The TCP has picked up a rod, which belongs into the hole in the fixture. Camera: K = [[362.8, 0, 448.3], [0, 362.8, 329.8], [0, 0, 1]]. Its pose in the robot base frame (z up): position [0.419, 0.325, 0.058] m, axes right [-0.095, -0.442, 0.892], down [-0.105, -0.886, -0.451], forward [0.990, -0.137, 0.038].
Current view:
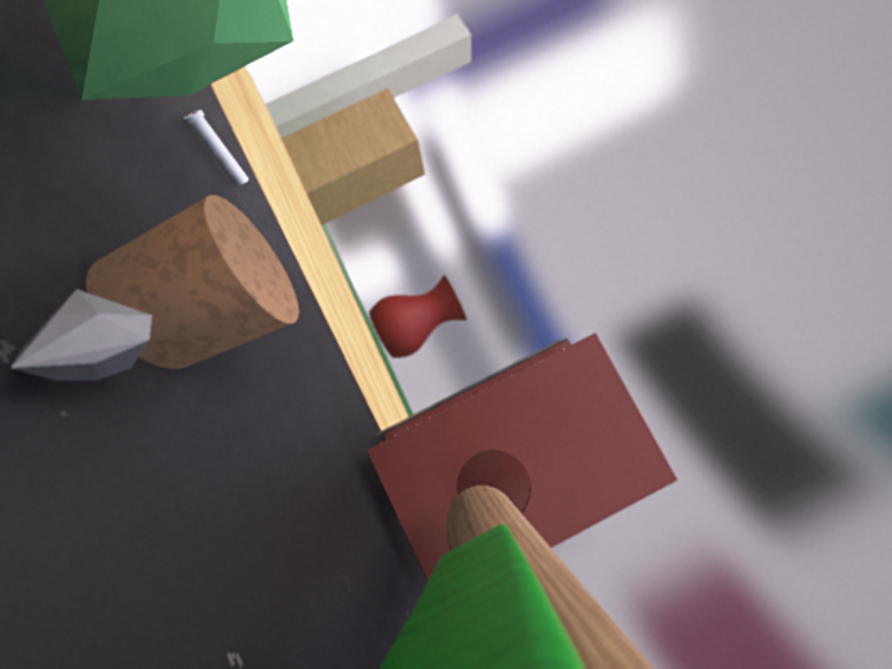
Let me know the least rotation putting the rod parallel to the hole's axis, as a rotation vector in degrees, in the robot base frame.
[-1, -5, 5]
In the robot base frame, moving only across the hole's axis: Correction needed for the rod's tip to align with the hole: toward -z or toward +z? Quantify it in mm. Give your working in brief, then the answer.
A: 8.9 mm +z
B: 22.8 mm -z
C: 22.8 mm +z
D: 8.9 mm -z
Move to the right ≈ 8.0 mm, along [-0.05, -0.21, 0.98]
Move away from the viewer ≈ -5.0 mm, along [-0.23, -0.95, -0.21]
z: 8.0 × 0.98 + -5.0 × -0.21 = 8.9 mm
=> A
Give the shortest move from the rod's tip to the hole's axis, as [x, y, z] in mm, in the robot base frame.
[0.8, 3.1, 8.9]
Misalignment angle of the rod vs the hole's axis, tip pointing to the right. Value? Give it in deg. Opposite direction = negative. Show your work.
Tip at (482, 523)
10 mm back along its center line: (485, 532)
If it were straight, that would be at (484, 535)
The difference has a component of 2.2 px to the right
At about 2.91 px/mm, that's 2.2 / 2.91 = 0.8 mm
Its rear end leans asin(0.8 / 10) = 5° that way, so its tip points to the left
=> -5
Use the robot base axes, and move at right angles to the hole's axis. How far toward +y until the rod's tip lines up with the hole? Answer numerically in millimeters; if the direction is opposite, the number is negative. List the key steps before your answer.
Move to the right ≈ 8.0 mm, along [-0.05, -0.21, 0.98]
Move away from the viewer ≈ -5.0 mm, along [-0.23, -0.95, -0.21]
y: 8.0 × -0.21 + -5.0 × -0.95 = 3.1 mm
=> 3.1
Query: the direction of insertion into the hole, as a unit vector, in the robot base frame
[0.97, -0.24, 0.00]
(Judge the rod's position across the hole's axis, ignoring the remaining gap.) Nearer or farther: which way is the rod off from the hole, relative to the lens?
Farther
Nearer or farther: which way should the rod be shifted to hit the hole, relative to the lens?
Nearer
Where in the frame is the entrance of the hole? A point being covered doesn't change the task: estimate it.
(493, 487)
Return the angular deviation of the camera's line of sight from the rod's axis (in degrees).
16°
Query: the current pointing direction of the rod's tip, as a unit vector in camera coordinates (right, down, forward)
[-0.03, 0.23, 0.97]
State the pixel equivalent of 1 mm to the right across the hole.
2.3
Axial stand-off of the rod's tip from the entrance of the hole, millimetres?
19.3 mm
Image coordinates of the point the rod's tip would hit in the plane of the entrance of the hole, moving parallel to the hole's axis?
(478, 504)
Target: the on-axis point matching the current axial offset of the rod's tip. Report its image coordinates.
(499, 504)
